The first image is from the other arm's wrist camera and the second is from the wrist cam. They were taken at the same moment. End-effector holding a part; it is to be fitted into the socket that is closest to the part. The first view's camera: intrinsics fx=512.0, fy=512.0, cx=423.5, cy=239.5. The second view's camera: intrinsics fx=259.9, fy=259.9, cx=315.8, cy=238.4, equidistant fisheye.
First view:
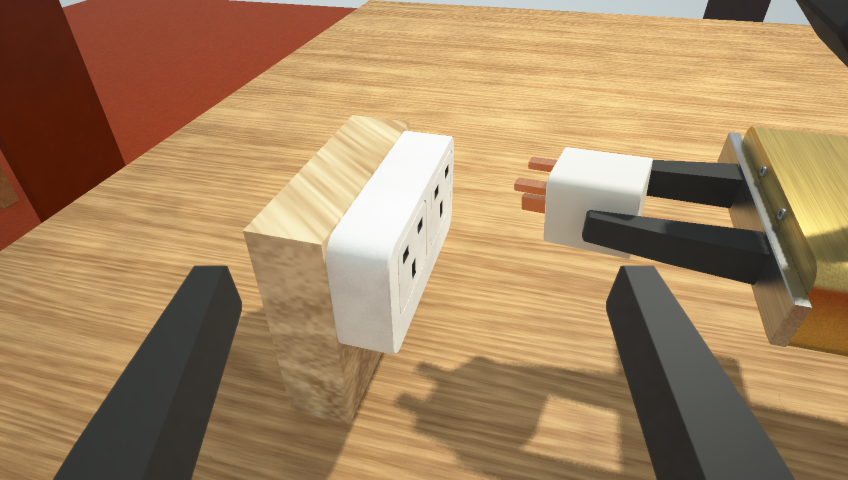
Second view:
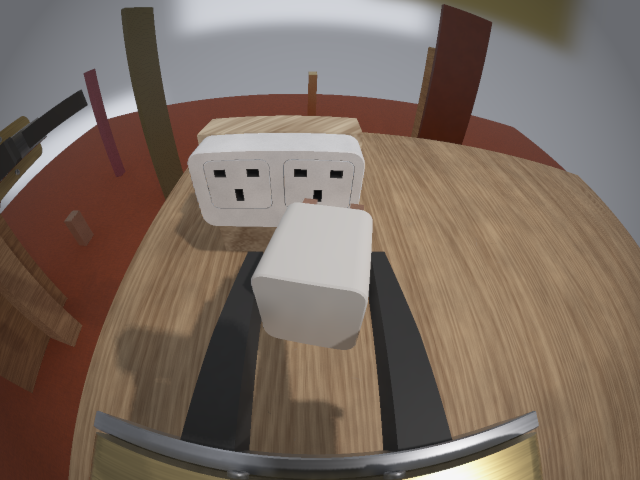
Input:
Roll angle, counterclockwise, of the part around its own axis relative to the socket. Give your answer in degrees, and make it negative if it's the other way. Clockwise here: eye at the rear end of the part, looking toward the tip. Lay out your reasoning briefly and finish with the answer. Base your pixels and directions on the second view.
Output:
Across its tip, its midline runs from (305, 217) to (361, 224)
Matched to the socket, that would run from (305, 216) to (361, 225)
So it's rolled about 2° counterclockwise
Final answer: 2
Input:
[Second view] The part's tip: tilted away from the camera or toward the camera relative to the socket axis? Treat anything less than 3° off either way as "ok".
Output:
away
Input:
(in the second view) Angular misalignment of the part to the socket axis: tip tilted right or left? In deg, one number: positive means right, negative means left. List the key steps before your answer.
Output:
Tip at (333, 220)
50 mm back along its center line: (312, 301)
If it were straight, that would be at (338, 310)
The difference has a component of 26.3 px left
At about 2.76 px/mm, that's 26.3 / 2.76 = 9.5 mm
Its rear end leans asin(9.5 / 50) = 11° that way, so its tip points right
Final answer: 11
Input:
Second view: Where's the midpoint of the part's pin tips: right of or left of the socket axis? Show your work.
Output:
Tip at (333, 220), socket at (318, 186)
Gap along the axis ≈ 41.4 mm
Pushed straight in, it lands at (329, 176)
Its miss has a component of 12.1 px right
Scale that way ≈ 1.6 px/mm
Offset = 12.1 / 1.6 = 7.6 mm
Final answer: right
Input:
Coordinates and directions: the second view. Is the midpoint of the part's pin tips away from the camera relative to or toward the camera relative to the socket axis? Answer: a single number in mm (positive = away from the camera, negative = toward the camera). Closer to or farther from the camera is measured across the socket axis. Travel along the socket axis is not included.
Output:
-6.9
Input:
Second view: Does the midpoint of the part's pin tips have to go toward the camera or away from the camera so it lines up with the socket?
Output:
away
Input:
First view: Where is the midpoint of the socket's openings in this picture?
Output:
(441, 196)
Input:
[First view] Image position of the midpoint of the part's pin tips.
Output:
(522, 188)
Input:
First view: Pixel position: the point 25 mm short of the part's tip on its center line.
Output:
(571, 197)
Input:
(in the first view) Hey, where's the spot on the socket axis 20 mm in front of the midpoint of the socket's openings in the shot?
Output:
(478, 202)
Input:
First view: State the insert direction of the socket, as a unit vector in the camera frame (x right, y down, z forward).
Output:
[-0.96, -0.16, 0.22]
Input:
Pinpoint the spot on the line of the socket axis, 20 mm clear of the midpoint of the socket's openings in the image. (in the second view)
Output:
(318, 205)
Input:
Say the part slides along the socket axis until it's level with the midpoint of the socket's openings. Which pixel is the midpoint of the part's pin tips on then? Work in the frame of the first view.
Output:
(444, 178)
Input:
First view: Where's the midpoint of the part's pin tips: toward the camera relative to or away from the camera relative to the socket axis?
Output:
away
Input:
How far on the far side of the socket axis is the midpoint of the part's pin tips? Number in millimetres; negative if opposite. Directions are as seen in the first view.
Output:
1.9
